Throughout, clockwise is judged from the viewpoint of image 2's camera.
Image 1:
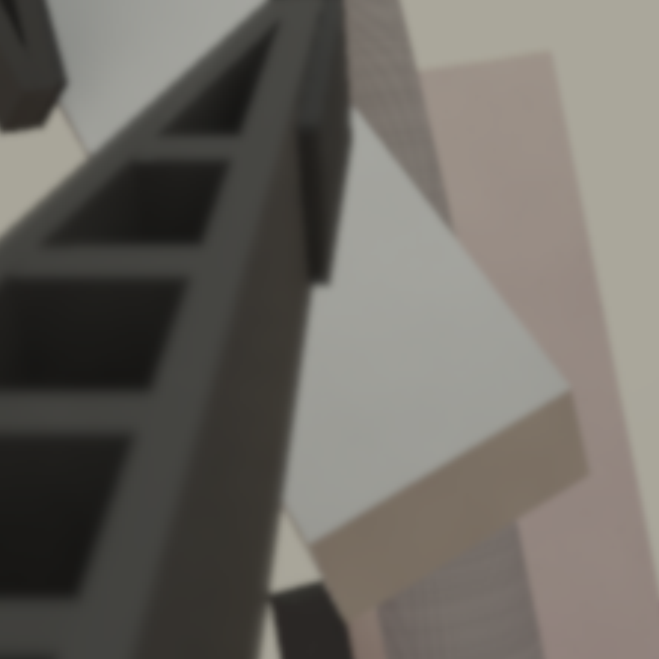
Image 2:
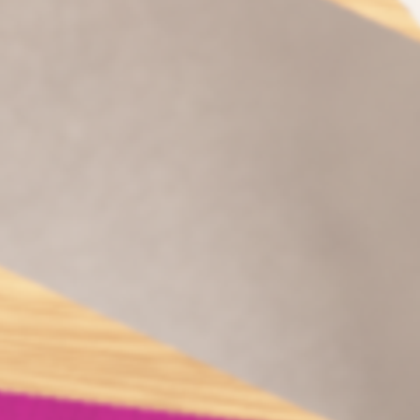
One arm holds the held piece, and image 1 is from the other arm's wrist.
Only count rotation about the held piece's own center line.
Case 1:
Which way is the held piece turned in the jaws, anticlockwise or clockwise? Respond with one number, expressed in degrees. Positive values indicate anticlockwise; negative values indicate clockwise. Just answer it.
-25.4

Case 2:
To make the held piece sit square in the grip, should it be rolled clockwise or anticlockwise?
anticlockwise

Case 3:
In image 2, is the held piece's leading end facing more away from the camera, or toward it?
away
